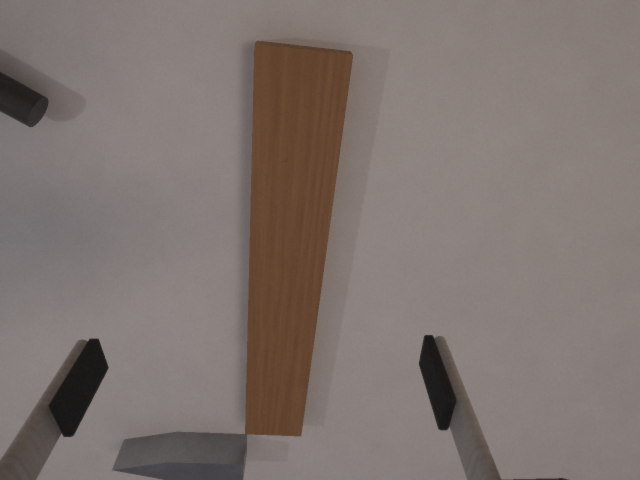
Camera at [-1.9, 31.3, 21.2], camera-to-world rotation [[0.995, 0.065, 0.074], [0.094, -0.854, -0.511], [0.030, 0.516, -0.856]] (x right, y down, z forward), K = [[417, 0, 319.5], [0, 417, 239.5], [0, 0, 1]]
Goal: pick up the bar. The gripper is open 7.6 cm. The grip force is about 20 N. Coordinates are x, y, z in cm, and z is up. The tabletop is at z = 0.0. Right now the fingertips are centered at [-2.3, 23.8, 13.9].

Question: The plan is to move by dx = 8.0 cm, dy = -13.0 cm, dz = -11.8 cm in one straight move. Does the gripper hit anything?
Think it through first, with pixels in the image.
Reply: Path of the gripper's tip: [264, 350] to [397, 364]
Height above the table: 13.9 cm to 2.1 cm
Nothing is in the way.
Answer: No

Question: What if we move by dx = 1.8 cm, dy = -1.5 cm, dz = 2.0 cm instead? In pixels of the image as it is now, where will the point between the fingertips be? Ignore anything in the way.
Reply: [337, 468]

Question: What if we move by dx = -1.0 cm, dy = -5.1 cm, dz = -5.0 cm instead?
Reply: [246, 348]
